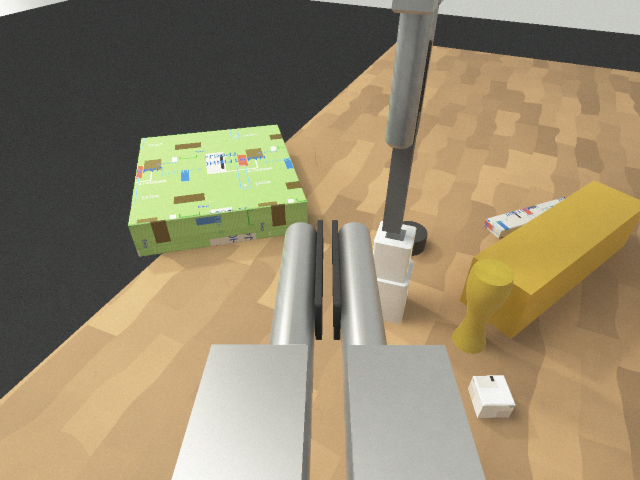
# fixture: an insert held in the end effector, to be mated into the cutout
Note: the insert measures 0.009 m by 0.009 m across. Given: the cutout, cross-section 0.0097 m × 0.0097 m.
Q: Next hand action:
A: Swing the insert's top 7° toward the viewer, pivoting on its bottom. Move the insert 2.3 mm to the right and 1.6 mm away from the viewer. Then guide it straight in.
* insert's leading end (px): (392, 228)
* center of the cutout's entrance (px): (395, 233)
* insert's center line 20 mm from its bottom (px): (397, 193)
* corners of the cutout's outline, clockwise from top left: (388, 226), (406, 230), (403, 241), (384, 237)
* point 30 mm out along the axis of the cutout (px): (403, 184)
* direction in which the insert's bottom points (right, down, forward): [-0.03, 0.83, 0.55]
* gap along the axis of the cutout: 4.4 mm
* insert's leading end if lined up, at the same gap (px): (396, 227)
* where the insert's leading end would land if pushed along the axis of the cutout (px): (391, 235)
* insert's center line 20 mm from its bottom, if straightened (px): (396, 195)
